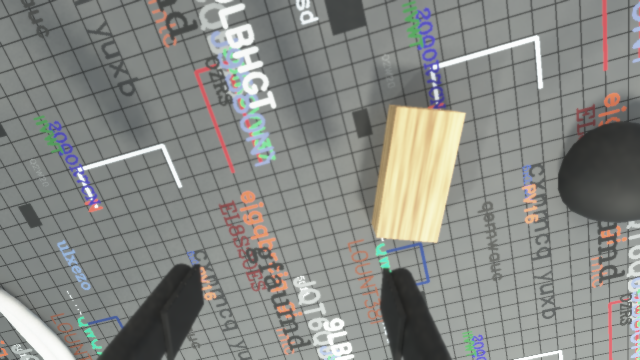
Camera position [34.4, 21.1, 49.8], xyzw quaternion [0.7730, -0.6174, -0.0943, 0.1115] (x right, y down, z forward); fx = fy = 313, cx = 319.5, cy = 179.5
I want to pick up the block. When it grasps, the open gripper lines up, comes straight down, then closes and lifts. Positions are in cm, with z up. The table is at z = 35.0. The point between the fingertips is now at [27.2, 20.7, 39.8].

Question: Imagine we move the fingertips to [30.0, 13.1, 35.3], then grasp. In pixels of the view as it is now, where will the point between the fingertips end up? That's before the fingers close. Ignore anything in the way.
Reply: [459, 212]

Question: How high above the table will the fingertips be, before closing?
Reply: 0.3 cm

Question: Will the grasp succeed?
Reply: No.
